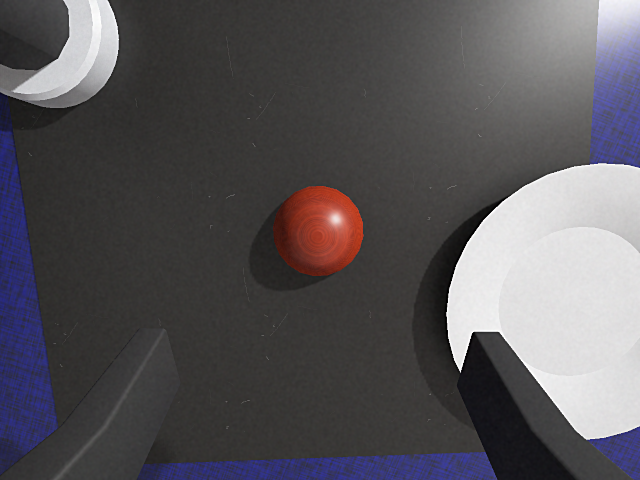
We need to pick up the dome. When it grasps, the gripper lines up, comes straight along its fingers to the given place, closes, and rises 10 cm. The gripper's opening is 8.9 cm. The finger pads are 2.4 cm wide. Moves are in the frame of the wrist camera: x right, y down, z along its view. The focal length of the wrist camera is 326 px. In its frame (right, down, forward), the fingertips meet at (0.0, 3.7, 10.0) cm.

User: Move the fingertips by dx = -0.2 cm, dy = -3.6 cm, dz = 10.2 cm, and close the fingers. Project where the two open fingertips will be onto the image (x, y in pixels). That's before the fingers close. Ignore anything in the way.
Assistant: (244, 241) and (388, 242)

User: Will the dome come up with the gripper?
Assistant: No

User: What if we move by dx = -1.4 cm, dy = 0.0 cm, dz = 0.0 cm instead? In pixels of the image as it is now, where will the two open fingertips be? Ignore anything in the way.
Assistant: (127, 358) and (417, 360)

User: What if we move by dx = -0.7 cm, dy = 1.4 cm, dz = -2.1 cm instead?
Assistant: (106, 448) and (475, 452)

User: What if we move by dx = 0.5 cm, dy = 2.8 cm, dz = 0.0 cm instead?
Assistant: (190, 450) and (480, 453)

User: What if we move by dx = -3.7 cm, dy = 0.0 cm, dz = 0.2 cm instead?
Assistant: (59, 355) and (343, 358)
